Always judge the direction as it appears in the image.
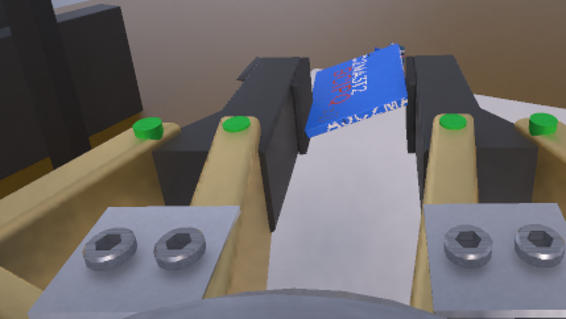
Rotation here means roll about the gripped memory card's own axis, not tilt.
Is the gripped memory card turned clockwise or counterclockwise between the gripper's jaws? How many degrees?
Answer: Counterclockwise, 19°
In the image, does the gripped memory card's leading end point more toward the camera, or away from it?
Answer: Away
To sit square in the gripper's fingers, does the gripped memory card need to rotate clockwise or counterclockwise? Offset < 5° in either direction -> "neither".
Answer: Clockwise
